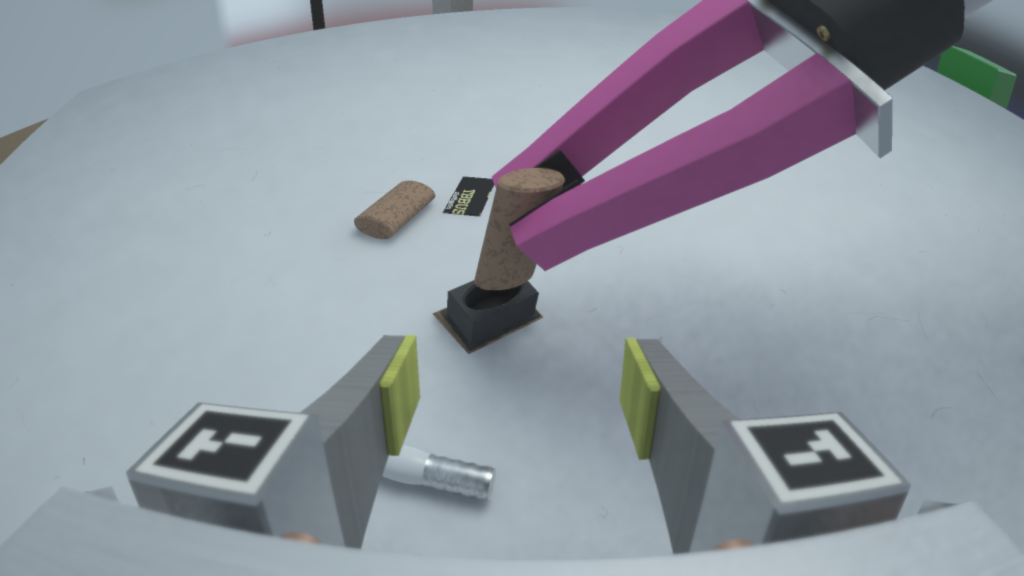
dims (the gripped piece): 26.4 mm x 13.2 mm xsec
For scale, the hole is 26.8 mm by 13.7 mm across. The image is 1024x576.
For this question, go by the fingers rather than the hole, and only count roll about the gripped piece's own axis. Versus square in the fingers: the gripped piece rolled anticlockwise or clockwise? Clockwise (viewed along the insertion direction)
Anticlockwise
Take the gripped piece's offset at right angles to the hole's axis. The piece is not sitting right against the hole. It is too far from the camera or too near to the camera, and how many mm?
Too near to the camera, by 5.3 mm.
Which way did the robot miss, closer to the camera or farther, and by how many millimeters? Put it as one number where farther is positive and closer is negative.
-5.3 mm
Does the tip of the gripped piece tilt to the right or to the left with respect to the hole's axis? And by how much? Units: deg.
Left, 5°
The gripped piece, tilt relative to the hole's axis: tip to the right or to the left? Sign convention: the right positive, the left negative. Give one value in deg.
-5
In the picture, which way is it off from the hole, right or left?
right
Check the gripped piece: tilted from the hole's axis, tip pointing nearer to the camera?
Yes
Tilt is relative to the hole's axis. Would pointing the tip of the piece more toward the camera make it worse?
Yes
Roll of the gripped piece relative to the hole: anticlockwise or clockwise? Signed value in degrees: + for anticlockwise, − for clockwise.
-2
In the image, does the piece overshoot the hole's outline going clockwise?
Yes.
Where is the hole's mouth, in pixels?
(493,291)
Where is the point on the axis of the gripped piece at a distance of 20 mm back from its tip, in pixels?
(516,236)
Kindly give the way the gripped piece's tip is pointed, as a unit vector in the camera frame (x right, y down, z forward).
[-0.22, 0.72, 0.66]
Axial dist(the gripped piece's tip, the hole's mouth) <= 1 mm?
No
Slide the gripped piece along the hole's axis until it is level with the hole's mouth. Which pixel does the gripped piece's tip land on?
(500,302)
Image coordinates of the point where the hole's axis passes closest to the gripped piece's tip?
(497,266)
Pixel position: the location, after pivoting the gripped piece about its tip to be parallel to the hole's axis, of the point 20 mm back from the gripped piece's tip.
(510,239)
